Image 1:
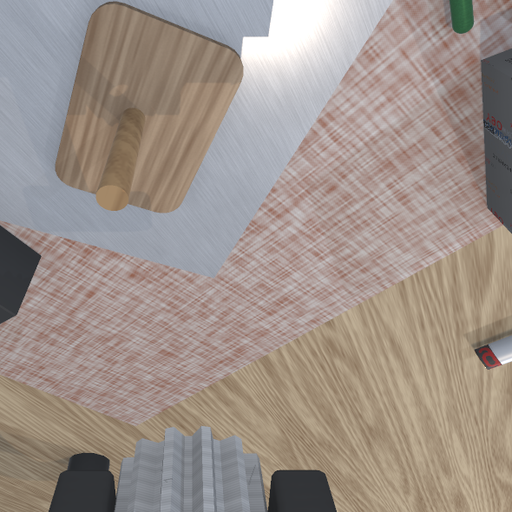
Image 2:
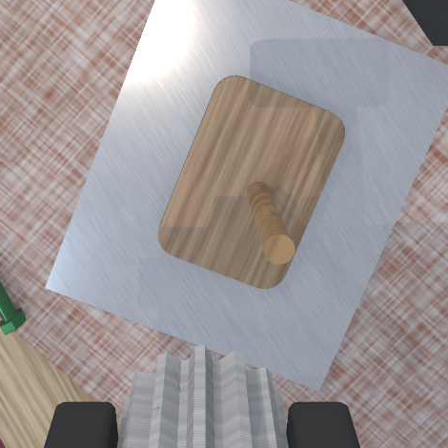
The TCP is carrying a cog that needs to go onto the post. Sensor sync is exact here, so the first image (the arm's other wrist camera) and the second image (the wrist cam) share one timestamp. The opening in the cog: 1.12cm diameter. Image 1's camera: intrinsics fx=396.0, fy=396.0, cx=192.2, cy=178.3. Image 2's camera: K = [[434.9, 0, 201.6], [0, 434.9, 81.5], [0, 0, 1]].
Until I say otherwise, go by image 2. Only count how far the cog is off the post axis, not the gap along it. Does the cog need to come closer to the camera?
No.
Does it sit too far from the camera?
No.
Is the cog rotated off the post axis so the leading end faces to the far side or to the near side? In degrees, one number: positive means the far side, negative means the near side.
-14
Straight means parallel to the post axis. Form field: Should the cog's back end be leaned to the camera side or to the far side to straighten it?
The back end should be leaned 14° to the camera side.
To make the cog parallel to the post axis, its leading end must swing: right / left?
Left
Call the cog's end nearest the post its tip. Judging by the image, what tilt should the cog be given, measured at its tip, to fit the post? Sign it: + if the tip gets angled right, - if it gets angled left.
-3°
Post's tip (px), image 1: [112, 198]
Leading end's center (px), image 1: [191, 475]
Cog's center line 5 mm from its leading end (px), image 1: [191, 505]
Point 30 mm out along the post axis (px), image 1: [93, 270]
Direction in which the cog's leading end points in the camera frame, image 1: [0.00, -0.37, 0.93]
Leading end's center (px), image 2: [203, 404]
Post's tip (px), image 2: [279, 249]
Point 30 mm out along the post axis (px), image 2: [299, 302]
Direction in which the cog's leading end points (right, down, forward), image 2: [0.00, -0.32, 0.95]
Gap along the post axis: 71.9 mm
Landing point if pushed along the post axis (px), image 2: [202, 225]
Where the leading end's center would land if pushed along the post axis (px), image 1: [191, 217]
